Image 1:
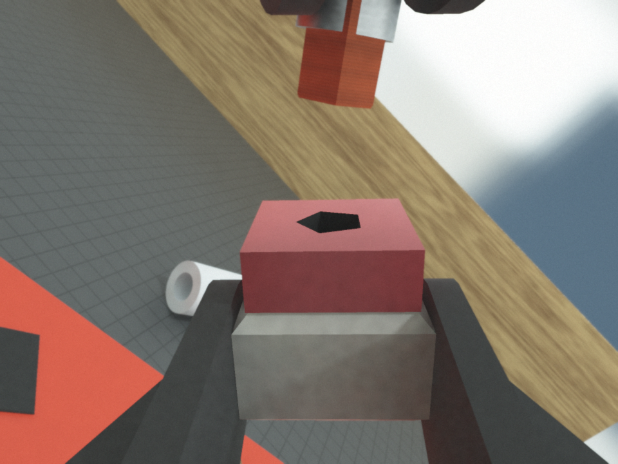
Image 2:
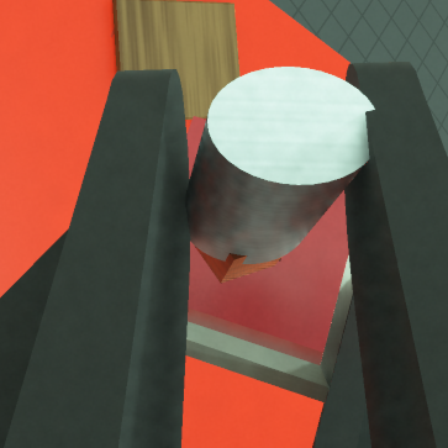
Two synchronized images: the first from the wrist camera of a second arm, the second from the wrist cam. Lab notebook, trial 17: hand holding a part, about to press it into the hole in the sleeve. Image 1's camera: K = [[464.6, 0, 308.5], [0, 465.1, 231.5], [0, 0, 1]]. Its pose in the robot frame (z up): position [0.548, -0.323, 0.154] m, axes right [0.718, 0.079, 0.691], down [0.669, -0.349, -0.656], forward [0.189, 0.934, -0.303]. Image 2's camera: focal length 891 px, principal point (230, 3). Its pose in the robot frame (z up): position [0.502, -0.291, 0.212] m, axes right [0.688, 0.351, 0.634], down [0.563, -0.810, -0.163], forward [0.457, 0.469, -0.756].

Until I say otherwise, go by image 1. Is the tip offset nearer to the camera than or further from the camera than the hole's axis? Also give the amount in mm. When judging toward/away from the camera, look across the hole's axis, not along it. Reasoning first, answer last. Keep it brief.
Image 1: tip at (334, 102), hole at (330, 221)
Image 2: tip at (234, 237), hole at (253, 225)
Let g be the gap along the axis, d the offset away from image 1's camera, and s the offset to the right in image 1
s ≈ 0.6 mm
In image 1 it looks 12.8 mm out along the axis: 0.95 g + 0.33 d = 12.8
In image 2 it looks -0.9 mm out along the axis: 0.29 g + 0.88 d - 0.36 s = -0.9
Solving: g = 15.5 mm, d = -5.9 mm
=> nearer, 5.9 mm
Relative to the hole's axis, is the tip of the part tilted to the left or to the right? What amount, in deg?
left, 10 deg
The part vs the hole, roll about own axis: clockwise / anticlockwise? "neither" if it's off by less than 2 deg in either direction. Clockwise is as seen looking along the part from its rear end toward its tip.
anticlockwise
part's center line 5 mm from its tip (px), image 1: (342, 52)
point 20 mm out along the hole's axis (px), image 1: (328, 58)
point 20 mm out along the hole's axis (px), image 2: (248, 155)
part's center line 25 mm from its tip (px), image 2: (284, 143)
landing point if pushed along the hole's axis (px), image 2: (241, 281)
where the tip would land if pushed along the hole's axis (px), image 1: (335, 237)
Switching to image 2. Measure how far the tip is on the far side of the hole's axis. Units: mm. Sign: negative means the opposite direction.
-5.7
